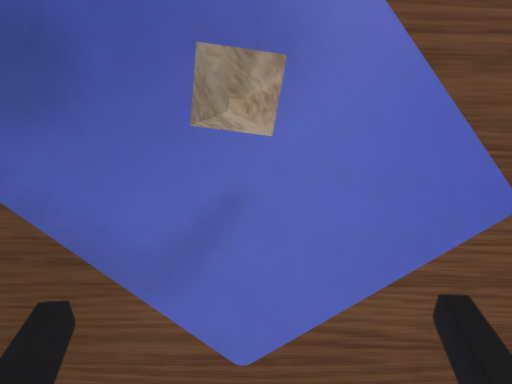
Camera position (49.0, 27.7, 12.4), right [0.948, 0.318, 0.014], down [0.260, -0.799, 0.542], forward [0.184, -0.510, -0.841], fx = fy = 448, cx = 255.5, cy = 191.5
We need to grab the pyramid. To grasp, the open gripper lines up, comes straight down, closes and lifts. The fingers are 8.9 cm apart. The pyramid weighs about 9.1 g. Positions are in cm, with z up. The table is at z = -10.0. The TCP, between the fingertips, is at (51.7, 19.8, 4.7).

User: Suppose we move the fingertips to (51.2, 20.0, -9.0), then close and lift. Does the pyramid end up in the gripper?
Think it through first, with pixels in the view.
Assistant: Open fingertips: (152, 96) and (331, 94)
Their height above the table: 1.0 cm
Way in: clear.
The fingers overlap it by 0.9 cm from their tips.
They meet a corner or a slope.
That's too steep for friction to hold.
Answer: No

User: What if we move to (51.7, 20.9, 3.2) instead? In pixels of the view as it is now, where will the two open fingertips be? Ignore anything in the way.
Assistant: (95, 241) and (437, 235)

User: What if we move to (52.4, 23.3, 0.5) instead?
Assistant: (157, 123) and (467, 119)
